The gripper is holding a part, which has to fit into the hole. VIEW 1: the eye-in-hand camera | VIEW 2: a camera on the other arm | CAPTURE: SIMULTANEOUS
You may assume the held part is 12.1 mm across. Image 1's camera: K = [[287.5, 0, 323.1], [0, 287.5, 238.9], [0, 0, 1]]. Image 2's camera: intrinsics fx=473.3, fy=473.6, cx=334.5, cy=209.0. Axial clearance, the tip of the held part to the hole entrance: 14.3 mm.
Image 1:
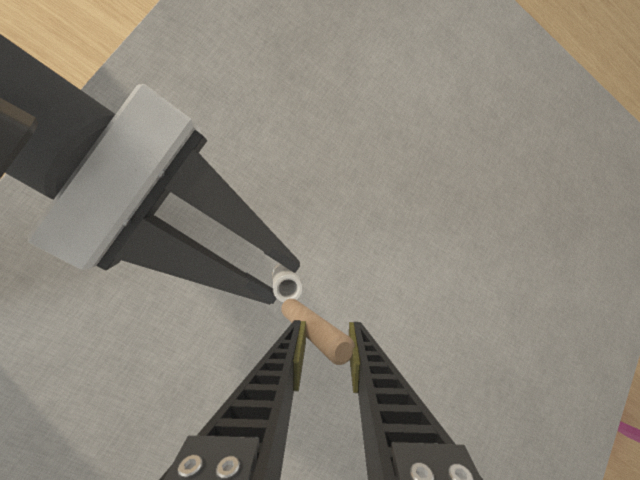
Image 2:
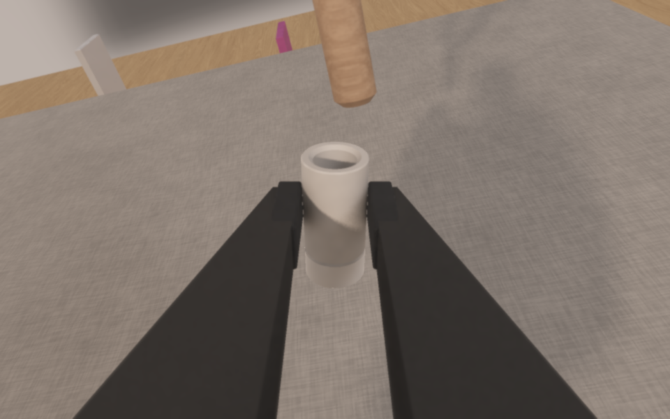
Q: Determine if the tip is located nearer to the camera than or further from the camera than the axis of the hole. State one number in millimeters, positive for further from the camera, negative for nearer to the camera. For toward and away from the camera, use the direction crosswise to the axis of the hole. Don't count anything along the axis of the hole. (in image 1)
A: +7.3

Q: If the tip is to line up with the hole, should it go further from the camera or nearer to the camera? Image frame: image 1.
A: nearer

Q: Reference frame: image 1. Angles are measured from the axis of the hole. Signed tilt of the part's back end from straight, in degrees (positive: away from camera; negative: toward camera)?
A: -3°

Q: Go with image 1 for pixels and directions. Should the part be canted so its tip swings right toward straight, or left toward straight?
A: Right

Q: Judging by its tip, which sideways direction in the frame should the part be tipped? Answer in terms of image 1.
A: Right
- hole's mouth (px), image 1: [288, 289]
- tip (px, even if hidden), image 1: [289, 307]
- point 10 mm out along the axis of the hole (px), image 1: [289, 293]
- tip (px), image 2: [356, 103]
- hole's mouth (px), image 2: [334, 156]
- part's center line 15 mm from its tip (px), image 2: [345, 47]
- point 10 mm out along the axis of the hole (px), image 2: [334, 123]
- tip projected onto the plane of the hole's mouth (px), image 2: [355, 149]
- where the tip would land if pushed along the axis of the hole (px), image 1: [288, 299]
